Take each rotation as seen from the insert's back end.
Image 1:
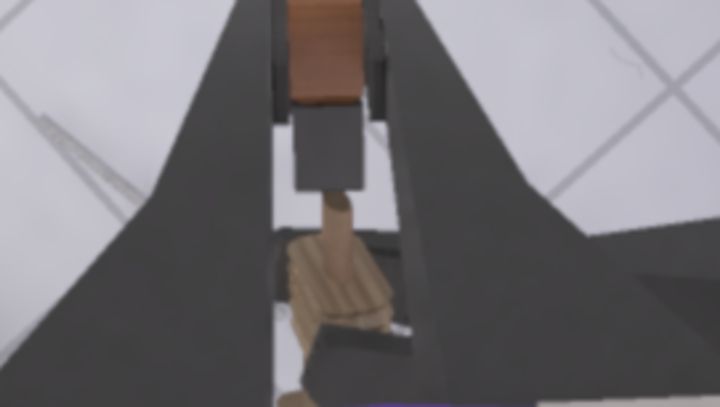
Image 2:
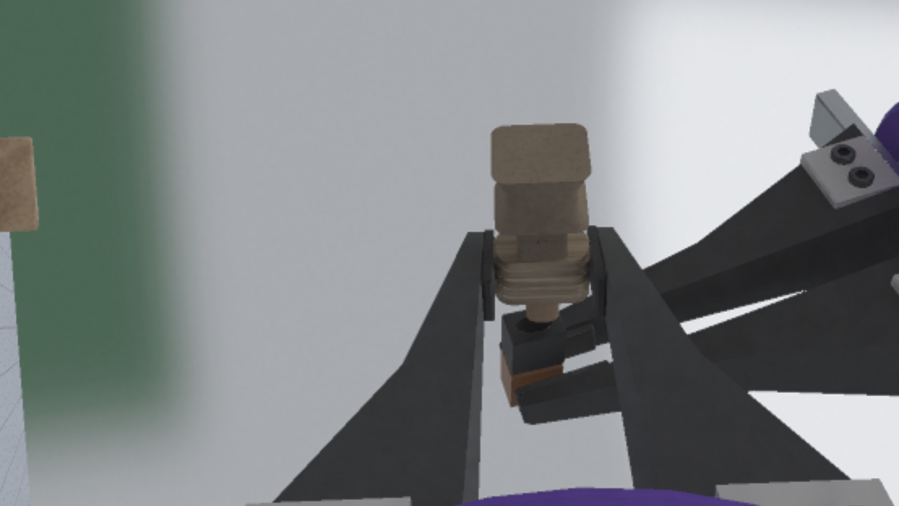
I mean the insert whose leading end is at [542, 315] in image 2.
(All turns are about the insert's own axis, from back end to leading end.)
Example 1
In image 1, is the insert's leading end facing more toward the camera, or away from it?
Toward
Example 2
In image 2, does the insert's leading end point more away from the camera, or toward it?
Away
